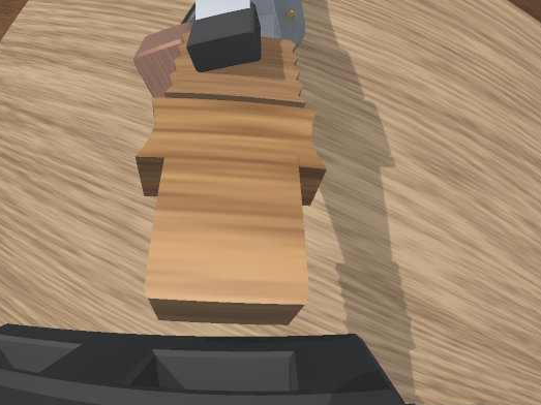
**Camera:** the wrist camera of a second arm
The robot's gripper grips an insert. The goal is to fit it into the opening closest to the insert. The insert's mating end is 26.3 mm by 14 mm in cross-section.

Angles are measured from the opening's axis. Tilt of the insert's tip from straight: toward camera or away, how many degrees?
Toward, 31.4°

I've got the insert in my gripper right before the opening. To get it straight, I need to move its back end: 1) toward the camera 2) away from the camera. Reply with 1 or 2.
1

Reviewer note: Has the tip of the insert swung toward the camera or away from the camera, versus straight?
The tip has swung 31.4° toward the camera.

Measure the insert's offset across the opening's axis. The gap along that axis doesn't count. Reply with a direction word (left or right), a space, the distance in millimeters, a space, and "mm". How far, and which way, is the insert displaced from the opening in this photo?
right 2.6 mm

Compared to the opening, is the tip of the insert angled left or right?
Left.

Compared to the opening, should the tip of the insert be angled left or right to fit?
Right.

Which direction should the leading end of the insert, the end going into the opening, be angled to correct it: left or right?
right
